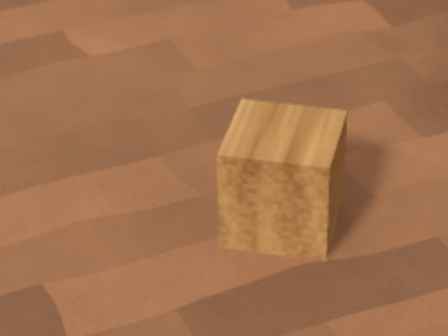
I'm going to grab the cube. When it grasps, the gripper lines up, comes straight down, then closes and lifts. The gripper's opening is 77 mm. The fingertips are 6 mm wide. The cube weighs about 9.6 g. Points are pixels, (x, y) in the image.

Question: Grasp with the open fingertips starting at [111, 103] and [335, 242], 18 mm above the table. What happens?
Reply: A finger catches its edge, and pushes it aside.
